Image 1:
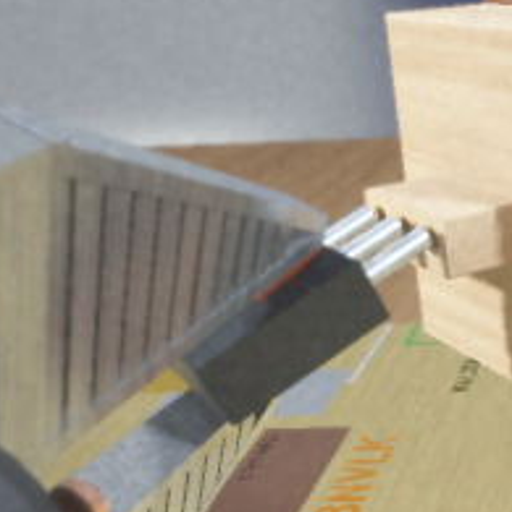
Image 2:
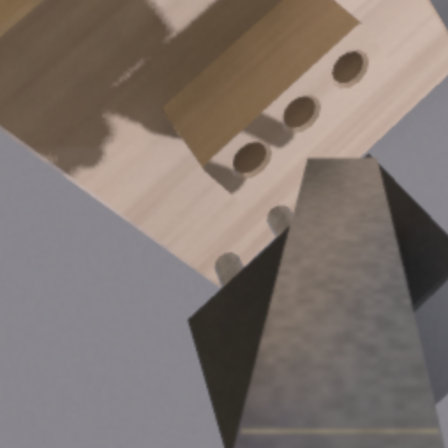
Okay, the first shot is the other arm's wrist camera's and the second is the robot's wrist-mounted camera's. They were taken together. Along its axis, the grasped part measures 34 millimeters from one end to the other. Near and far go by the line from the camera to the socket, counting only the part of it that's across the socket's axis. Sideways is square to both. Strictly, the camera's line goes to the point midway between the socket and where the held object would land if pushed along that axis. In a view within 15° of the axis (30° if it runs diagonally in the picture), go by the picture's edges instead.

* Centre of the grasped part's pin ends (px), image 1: (396, 225)
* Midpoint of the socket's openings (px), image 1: (405, 232)
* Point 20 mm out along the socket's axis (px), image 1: (275, 262)
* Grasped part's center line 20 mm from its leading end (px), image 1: (273, 306)
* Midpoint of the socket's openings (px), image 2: (301, 114)
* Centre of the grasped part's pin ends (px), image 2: (279, 217)
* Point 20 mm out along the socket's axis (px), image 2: (394, 215)
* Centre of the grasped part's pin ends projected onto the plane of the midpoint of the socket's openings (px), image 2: (257, 188)
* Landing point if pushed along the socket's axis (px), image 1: (434, 217)

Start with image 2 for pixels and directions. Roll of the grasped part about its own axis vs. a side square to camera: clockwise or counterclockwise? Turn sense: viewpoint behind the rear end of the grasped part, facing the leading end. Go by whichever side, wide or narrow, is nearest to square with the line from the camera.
Counterclockwise

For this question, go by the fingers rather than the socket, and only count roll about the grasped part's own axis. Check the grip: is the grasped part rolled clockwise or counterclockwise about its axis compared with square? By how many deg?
29° counterclockwise

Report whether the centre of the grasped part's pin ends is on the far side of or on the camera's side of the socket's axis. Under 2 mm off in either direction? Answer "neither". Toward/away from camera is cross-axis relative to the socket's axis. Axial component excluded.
Far side

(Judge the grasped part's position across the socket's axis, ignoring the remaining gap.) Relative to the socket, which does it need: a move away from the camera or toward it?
toward

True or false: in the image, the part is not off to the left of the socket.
False

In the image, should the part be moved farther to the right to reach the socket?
Yes

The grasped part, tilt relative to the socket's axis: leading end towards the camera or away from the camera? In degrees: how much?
20° away
